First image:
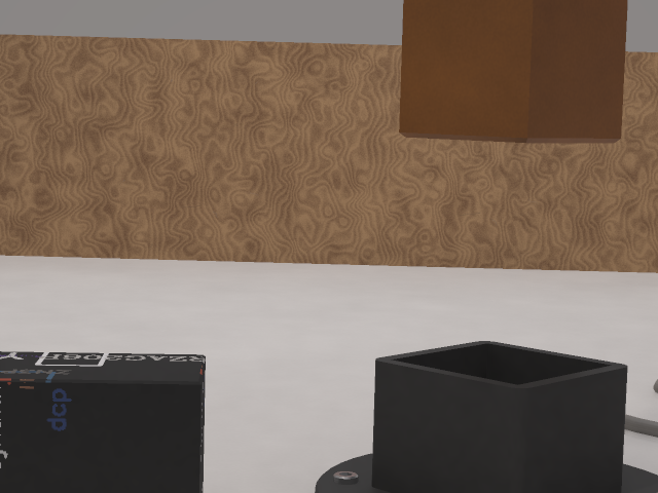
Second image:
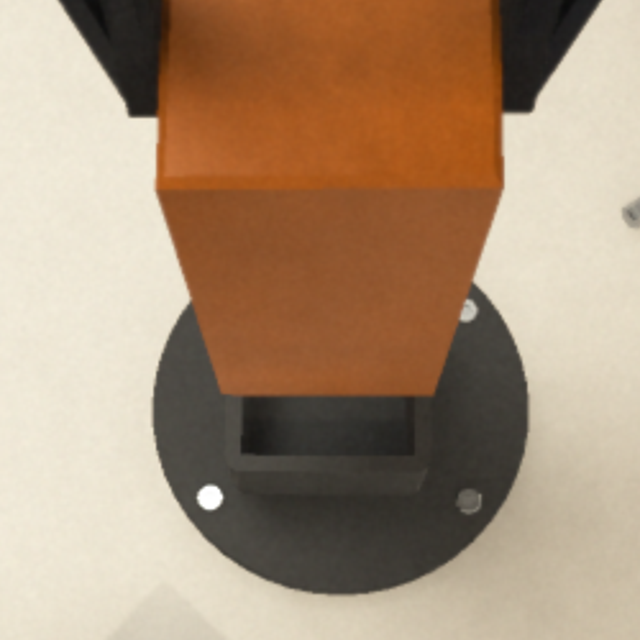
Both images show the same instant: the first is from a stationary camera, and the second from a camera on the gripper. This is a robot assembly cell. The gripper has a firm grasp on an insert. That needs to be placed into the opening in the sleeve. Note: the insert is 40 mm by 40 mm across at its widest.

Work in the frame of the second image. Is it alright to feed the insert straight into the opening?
Yes. It's lined up and straight, so slide it straight in.
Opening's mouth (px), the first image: (501, 362)
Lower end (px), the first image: (510, 140)
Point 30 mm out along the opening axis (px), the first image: (506, 247)
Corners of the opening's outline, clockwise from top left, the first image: (390, 359), (487, 343), (612, 365), (518, 384)
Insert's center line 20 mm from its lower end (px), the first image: (513, 61)
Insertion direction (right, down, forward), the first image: [-0.03, 0.99, 0.10]
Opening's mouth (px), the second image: (327, 371)
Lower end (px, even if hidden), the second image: (327, 296)
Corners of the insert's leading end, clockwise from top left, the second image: (233, 206), (423, 205), (426, 391), (228, 390)
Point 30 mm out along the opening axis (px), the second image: (328, 336)
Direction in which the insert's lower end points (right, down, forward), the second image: [0.07, 0.23, 0.97]
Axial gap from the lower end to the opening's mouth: 57 mm
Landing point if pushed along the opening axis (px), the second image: (327, 371)
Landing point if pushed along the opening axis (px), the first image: (500, 362)
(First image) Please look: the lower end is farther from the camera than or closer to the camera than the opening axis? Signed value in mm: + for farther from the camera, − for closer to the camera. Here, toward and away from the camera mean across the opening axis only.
0
